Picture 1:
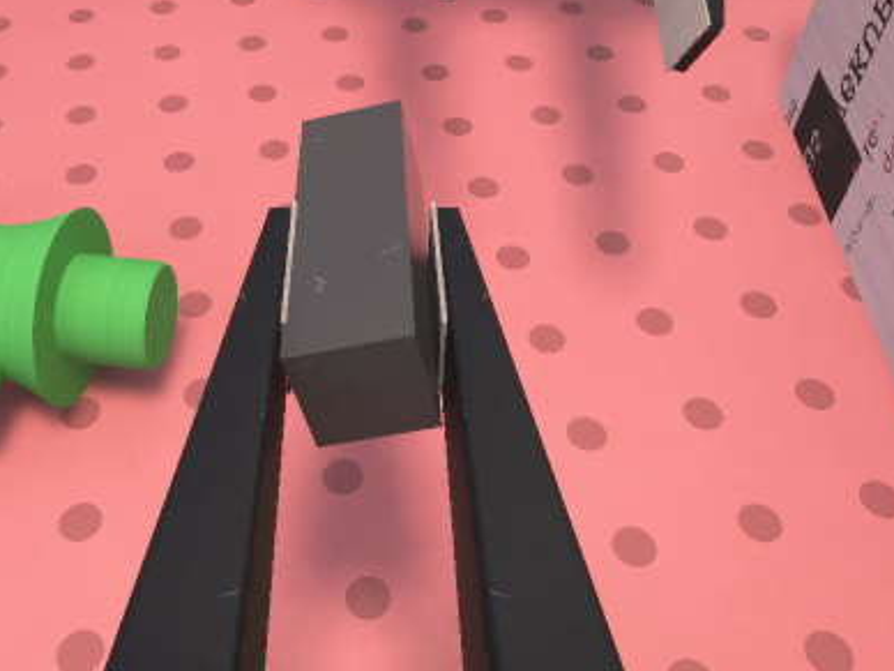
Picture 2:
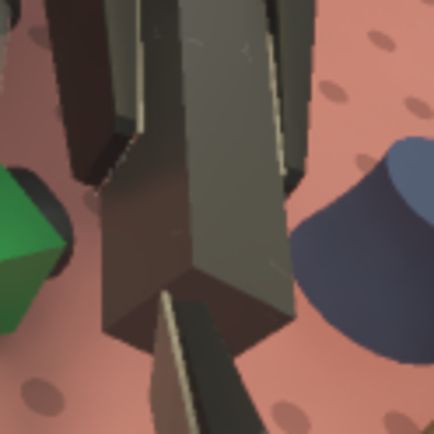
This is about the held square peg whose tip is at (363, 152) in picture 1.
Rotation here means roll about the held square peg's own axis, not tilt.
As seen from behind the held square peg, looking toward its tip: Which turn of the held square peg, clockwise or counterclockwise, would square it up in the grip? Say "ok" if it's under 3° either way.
Clockwise
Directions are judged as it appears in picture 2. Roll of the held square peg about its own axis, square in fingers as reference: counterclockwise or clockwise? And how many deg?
Clockwise, 14.1°
